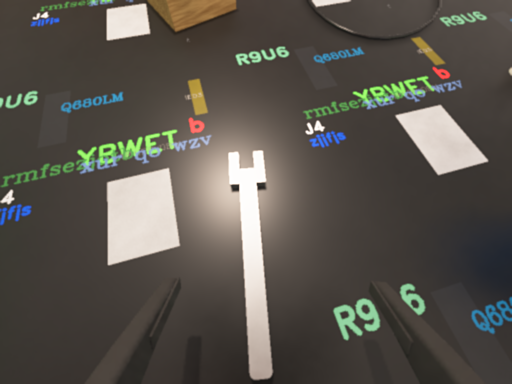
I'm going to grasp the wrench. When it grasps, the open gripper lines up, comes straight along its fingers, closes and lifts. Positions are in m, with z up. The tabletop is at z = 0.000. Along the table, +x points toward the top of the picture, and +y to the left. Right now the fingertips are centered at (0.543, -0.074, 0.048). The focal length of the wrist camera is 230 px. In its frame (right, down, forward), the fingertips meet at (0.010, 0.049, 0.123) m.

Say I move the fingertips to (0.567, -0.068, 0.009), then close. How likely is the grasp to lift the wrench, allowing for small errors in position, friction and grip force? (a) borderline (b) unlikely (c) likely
c

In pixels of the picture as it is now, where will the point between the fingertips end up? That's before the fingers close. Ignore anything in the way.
(260, 251)

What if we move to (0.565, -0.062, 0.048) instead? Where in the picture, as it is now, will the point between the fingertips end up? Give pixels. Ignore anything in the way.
(252, 242)

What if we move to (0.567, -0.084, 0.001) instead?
(281, 254)
